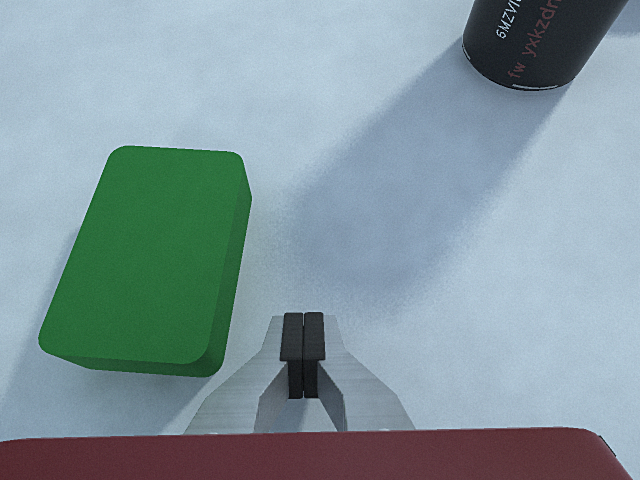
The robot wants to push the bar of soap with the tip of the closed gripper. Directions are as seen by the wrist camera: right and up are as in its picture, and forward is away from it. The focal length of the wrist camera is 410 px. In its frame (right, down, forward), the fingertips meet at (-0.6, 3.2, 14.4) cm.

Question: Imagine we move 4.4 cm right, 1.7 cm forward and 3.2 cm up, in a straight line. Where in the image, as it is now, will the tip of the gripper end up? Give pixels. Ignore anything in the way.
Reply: (418, 240)

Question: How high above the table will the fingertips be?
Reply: 1.3 cm

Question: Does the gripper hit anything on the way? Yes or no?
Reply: No
